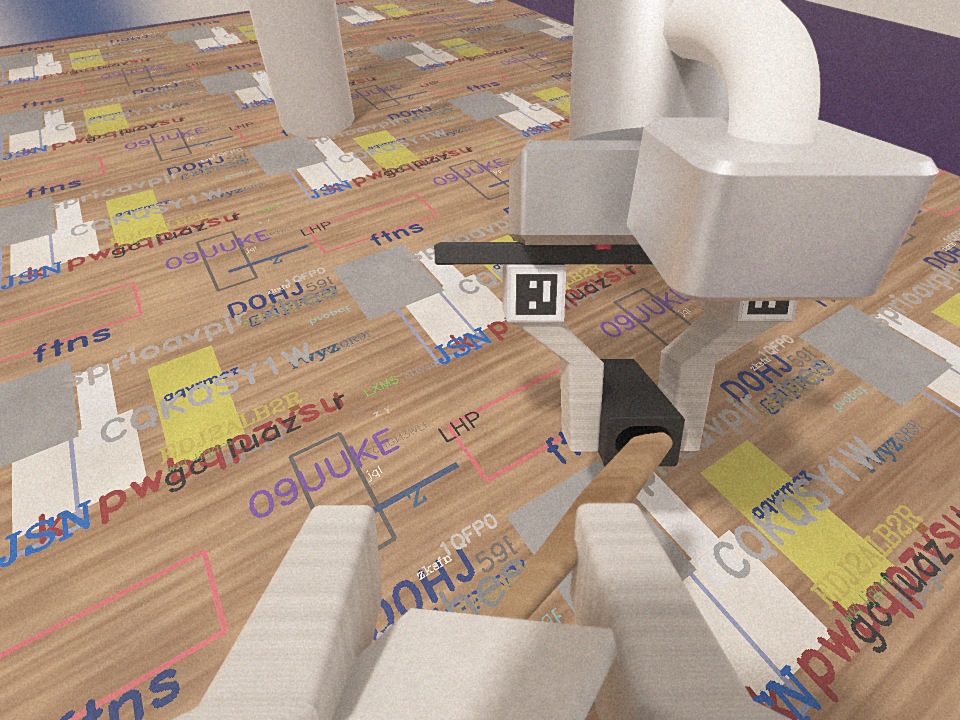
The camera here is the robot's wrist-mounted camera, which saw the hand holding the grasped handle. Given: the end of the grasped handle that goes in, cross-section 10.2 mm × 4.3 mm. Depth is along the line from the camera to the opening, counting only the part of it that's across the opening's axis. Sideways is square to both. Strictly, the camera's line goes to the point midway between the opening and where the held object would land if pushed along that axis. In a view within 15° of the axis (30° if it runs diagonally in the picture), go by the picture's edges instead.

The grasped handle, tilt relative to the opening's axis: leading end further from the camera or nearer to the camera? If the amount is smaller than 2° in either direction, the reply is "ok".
Further

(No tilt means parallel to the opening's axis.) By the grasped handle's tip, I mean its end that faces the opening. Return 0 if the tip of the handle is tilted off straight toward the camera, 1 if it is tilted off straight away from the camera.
1

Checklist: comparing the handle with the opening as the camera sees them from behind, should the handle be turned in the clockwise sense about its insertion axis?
Yes

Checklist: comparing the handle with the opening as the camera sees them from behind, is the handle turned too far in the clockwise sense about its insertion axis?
No

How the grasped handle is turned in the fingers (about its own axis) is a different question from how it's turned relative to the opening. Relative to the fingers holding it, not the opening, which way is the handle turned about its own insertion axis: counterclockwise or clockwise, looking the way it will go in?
Counterclockwise

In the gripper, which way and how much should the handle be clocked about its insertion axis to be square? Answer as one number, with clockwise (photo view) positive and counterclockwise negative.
19°

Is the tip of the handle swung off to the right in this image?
Yes.

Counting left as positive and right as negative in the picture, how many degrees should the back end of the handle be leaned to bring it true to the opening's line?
-23°

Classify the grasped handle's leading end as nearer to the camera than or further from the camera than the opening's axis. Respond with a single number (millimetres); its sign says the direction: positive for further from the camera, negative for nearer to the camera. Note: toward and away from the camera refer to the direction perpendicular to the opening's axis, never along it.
-19

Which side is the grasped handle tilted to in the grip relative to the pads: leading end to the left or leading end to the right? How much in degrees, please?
34° right
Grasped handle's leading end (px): (654, 438)
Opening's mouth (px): (643, 442)
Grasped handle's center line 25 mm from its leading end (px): (623, 476)
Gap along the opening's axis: 28 mm
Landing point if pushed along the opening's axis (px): (622, 390)
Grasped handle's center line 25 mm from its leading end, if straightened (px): (697, 501)
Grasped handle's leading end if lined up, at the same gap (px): (678, 499)
